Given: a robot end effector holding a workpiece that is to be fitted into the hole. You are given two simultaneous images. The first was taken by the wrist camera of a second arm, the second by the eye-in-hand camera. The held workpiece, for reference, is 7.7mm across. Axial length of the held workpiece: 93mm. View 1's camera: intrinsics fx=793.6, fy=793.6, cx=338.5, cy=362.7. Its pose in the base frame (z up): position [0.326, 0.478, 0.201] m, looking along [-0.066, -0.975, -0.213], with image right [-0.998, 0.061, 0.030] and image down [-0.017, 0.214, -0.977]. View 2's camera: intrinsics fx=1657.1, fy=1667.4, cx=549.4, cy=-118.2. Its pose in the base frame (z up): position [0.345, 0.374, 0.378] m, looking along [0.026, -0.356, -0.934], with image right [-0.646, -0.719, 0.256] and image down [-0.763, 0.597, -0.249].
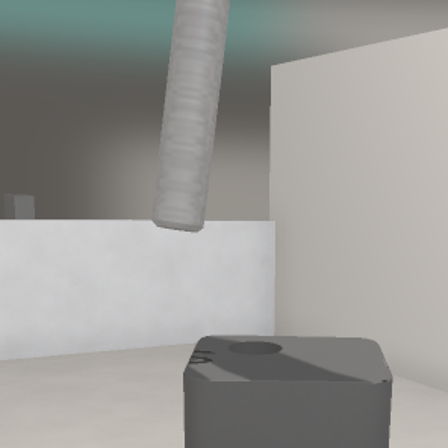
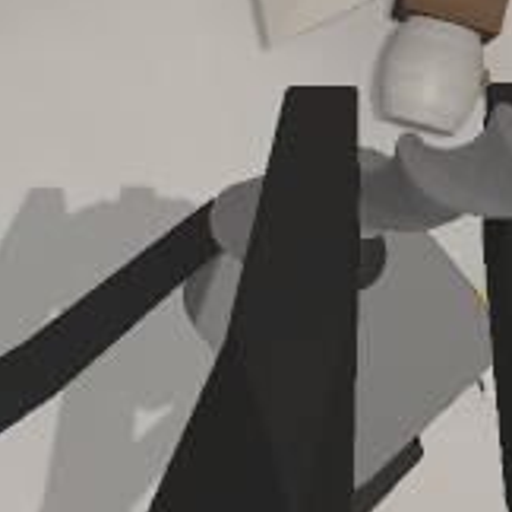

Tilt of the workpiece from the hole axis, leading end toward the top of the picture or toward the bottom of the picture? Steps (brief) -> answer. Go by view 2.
Leading end at x=243, y=219
50 mm back along its center line: x=396, y=185
If it were straight, that would be at x=268, y=205
The difference has a component of 21.7 px toward the top of the picture
At about 12.89 px/mm, that's 21.7 / 12.89 = 1.7 mm
Its back end leans asin(1.7 / 50) = 2° that way, so its leading end points toward the bottom of the picture
So: down
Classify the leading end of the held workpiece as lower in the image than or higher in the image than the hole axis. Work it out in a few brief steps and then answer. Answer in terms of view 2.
Leading end at x=243, y=219, hole at x=348, y=254
Gap along the axis ≈ 20.2 mm
Pushed straight in, it lands at x=236, y=222
Its miss has a component of 31.0 px toward the top of the picture
Scale that way ≈ 8.63 px/mm
Offset = 31.0 / 8.63 = 3.6 mm
So: higher
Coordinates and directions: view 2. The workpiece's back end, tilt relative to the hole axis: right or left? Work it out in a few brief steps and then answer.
Leading end at x=243, y=219
50 mm back along its center line: x=396, y=185
If it were straight, that would be at x=268, y=205
The difference has a component of 128.8 px right
At about 12.65 px/mm, that's 128.8 / 12.65 = 10.2 mm
Its back end leans asin(10.2 / 50) = 12° that way, so its leading end points left
So: right
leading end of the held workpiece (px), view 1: x=177, y=229
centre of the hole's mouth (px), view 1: x=255, y=347
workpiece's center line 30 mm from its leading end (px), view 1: x=200, y=25
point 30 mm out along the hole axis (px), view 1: x=256, y=163
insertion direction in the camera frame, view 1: [-0.03, 0.96, 0.27]
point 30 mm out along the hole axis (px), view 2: x=377, y=253
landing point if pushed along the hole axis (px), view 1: x=179, y=358
